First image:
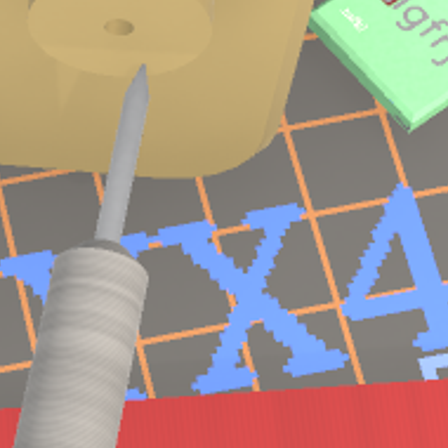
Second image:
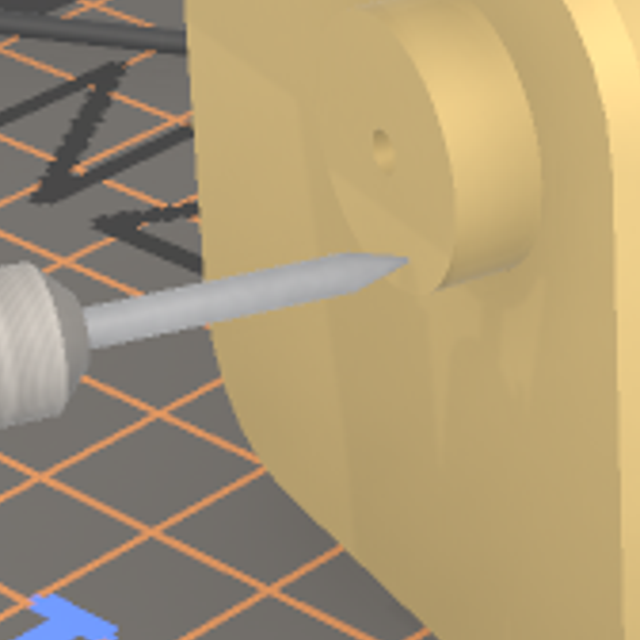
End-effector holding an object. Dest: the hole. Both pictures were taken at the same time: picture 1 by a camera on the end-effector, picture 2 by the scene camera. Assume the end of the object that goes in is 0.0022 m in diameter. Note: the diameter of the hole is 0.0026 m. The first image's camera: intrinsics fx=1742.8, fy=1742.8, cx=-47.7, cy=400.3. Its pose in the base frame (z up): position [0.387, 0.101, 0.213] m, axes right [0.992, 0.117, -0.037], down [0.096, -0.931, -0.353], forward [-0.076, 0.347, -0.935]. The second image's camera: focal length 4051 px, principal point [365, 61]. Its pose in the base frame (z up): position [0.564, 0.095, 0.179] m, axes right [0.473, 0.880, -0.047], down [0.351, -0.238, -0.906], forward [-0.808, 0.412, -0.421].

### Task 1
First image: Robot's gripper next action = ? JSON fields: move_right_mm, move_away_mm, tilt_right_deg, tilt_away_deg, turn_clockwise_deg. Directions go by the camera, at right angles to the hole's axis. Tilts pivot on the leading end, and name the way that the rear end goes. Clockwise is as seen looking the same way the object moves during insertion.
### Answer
{"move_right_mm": -2.5, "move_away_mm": -5.5, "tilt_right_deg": 6, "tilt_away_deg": 1, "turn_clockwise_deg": 0}
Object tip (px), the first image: [143, 64]
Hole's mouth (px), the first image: [119, 27]
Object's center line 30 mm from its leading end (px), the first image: [81, 362]
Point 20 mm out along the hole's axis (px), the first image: [99, 231]
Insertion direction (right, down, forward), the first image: [0.12, -0.93, 0.35]
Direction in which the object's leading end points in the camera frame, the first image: [0.21, -0.91, 0.36]
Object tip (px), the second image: [407, 259]
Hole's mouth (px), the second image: [383, 152]
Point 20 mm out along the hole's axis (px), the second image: [52, 245]
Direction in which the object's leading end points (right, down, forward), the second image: [0.92, -0.18, 0.34]
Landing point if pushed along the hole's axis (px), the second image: [410, 259]
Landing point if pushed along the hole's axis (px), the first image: [143, 63]
